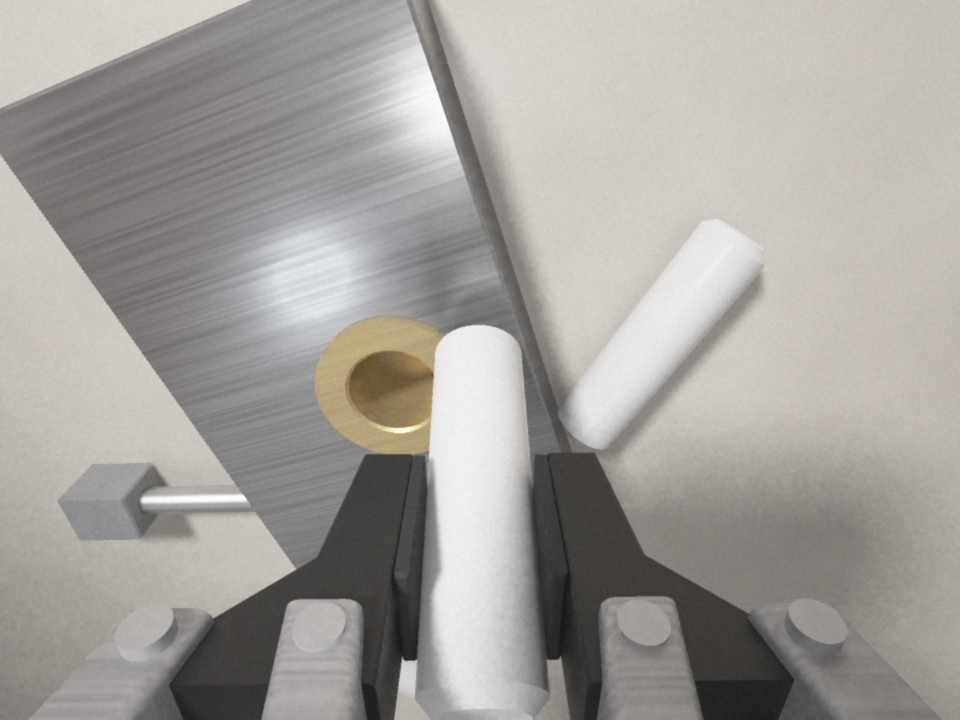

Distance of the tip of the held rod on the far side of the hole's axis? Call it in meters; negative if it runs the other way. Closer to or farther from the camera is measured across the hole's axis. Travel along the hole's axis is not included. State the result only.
-0.0150
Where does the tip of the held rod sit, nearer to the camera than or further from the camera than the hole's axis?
nearer
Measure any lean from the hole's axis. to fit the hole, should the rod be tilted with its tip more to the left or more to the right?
right
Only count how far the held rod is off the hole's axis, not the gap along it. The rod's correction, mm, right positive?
-13.4 mm
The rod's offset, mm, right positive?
13.4 mm
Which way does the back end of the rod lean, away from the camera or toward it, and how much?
Away from the camera, 16 degrees.
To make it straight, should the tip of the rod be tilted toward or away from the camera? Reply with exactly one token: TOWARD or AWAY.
AWAY
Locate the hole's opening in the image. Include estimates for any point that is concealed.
(393, 393)
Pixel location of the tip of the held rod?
(478, 348)
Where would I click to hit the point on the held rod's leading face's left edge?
(447, 344)
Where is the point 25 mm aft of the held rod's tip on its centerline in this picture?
(479, 473)
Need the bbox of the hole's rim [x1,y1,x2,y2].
[348, 353, 439, 429]
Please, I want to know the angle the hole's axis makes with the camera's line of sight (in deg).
35
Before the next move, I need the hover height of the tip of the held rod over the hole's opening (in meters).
0.0035
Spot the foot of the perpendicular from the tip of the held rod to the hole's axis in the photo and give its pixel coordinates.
(390, 403)
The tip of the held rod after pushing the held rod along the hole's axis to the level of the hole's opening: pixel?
(478, 338)
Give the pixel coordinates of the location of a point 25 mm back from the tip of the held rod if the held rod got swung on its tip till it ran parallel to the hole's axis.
(471, 437)
